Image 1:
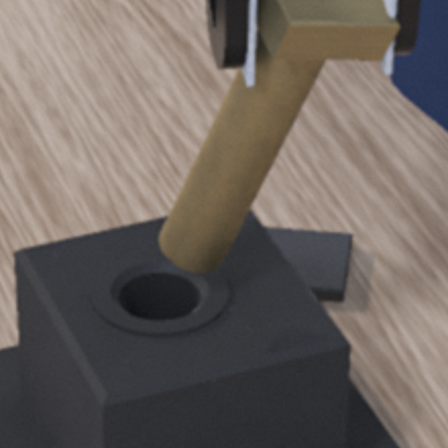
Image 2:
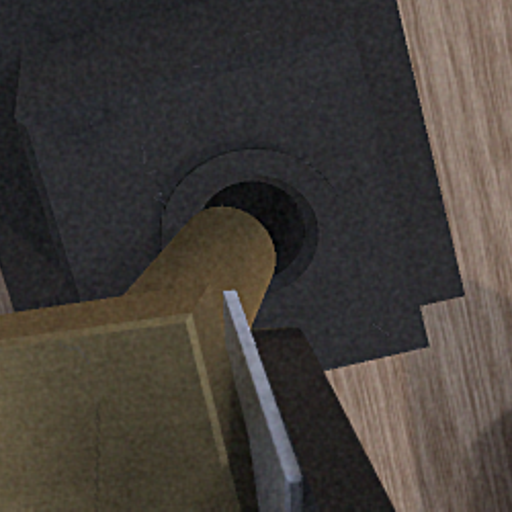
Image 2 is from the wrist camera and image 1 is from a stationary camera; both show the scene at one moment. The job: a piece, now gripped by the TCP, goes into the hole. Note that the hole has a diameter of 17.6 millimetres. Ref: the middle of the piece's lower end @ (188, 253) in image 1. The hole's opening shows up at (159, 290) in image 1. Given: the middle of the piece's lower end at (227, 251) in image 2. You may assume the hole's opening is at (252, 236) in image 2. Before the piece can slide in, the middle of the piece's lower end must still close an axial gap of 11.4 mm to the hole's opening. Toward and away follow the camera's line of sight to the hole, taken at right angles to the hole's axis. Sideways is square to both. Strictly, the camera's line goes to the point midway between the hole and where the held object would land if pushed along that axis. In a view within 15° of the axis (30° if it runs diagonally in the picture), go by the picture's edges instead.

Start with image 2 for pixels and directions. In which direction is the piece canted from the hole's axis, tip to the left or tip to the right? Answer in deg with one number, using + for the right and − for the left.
12

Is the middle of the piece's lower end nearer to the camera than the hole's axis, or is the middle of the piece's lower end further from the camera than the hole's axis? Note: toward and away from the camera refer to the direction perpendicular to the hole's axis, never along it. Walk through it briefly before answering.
Image 2: tip at (227, 251), hole at (252, 236)
Image 1: tip at (188, 253), hole at (159, 290)
Let g be the gap along the axis, d the offset away from image 2's camera, and s the offset to the right in image 2
s ≈ -4.5 mm
In image 2 it looks 0.8 mm out along the axis: 0.46 g + 0.89 d + 0.02 s = 0.8
In image 1 it looks 7.7 mm out along the axis: 0.8 g + 0.53 d - 0.27 s = 7.7
Solving: g = 11.3 mm, d = -4.9 mm
Final answer: Nearer

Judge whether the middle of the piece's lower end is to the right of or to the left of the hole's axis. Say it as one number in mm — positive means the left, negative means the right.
4.5

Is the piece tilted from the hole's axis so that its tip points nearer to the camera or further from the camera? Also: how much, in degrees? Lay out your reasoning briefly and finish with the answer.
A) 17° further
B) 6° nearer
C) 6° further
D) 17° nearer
Tip at (227, 251)
50 mm back along its center line: (156, 365)
If it were straight, that would be at (308, 472)
The difference has a component of 128.4 px nearer to the camera
At about 8.72 px/mm, that's 128.4 / 8.72 = 14.7 mm
Its rear end leans asin(14.7 / 50) = 17° that way, so its tip points further from the camera
Final answer: A

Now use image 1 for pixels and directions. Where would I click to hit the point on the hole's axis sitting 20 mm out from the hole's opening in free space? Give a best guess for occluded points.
(158, 213)

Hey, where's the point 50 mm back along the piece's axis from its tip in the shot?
(272, 82)

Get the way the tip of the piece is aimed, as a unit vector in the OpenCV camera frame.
[-0.33, 0.64, 0.69]

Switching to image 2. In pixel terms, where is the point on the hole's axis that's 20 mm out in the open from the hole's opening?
(279, 297)

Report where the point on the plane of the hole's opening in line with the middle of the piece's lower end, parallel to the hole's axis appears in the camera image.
(215, 219)

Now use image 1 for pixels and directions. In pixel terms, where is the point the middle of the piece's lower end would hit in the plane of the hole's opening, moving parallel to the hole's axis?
(188, 296)
